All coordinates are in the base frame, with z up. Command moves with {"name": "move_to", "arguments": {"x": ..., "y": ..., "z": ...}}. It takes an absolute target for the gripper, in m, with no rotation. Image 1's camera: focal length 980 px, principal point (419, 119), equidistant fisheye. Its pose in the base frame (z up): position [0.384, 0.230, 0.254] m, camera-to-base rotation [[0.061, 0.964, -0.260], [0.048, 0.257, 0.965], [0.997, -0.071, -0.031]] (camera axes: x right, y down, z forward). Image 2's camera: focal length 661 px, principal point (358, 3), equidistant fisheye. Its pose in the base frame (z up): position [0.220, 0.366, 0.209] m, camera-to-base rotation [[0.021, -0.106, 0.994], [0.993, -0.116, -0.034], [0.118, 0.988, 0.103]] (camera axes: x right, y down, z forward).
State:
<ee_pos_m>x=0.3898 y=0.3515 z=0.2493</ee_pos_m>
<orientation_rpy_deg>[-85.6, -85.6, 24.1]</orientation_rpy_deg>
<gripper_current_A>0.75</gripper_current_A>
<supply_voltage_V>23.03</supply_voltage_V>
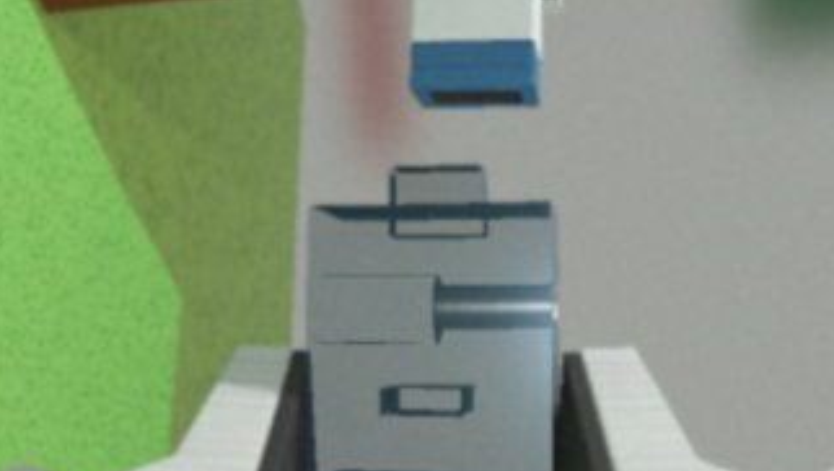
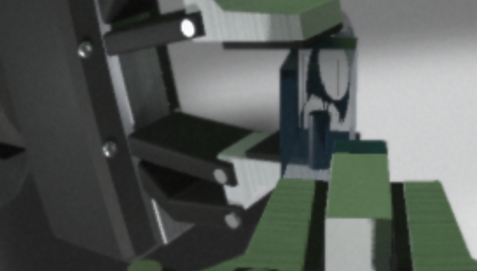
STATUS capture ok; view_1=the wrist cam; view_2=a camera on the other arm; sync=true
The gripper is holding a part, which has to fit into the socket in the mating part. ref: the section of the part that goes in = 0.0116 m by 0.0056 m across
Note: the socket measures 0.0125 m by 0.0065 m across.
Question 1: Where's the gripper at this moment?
x=0.3898 y=0.3515 z=0.2493
